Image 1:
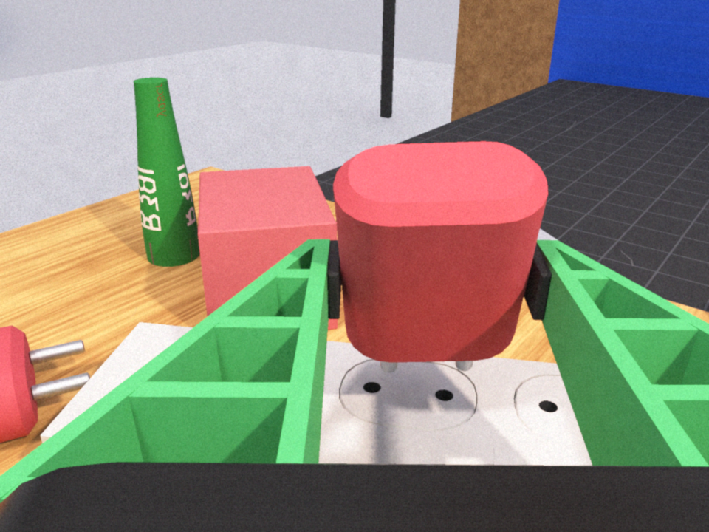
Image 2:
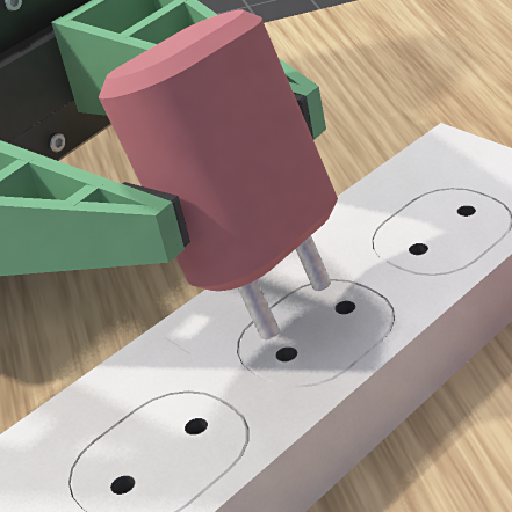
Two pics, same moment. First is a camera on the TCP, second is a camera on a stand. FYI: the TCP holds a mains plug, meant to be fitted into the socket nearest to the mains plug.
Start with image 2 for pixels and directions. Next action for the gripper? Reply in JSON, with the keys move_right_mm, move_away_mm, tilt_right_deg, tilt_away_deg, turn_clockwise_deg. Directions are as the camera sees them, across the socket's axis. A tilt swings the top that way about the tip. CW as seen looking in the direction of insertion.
{"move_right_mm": 3.4, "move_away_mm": 2.7, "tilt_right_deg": 14, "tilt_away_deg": -16, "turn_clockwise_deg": 9}
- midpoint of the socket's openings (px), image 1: (407, 391)
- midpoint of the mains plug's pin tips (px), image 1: (426, 365)
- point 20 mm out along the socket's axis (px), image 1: (411, 326)
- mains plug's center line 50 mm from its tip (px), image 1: (436, 224)
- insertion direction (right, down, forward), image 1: [-0.01, 0.89, 0.45]
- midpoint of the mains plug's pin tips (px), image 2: (297, 310)
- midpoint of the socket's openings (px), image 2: (316, 330)
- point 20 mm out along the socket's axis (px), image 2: (305, 259)
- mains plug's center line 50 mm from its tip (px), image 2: (204, 103)
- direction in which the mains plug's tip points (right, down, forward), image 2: [0.35, 0.88, 0.32]
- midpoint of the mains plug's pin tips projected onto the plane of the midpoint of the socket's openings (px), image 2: (302, 340)
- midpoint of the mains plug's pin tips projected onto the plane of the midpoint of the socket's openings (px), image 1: (424, 393)
